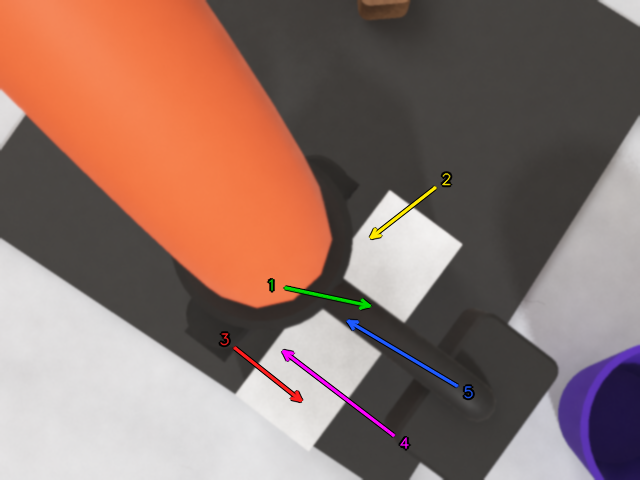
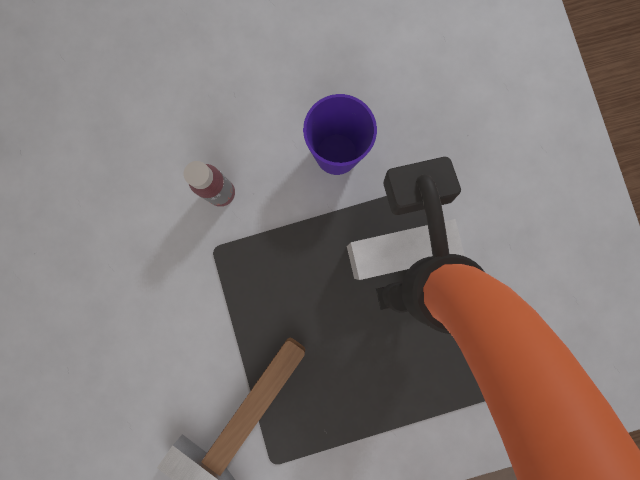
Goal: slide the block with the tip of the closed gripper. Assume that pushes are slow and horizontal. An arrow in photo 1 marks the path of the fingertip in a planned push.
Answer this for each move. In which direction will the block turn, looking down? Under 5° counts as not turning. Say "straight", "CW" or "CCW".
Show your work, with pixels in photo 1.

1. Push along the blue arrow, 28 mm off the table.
Center of mass: (347, 320)
Path: (456, 385) to (348, 321)
The line of the push goes through the center of mass.
That leaves almost no lever to turn it.
Answer: straight
